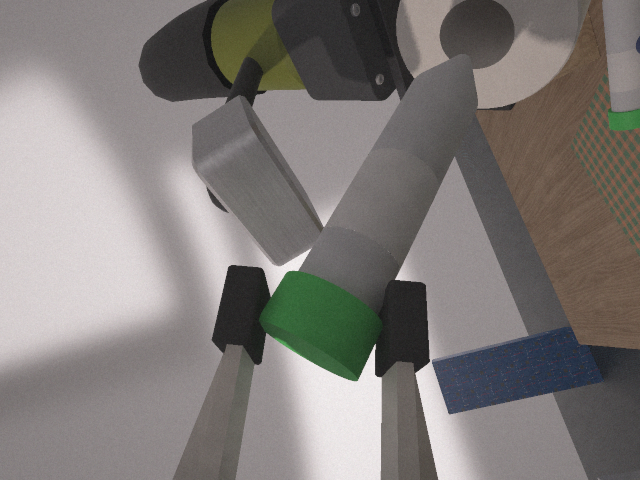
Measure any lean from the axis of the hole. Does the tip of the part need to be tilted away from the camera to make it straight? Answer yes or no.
yes

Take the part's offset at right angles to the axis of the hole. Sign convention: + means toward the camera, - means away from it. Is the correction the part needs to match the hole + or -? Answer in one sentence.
The correction is +.

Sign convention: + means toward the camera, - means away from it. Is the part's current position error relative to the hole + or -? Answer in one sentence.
The error is -.

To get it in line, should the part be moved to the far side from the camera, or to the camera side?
To the camera side, 4 mm.
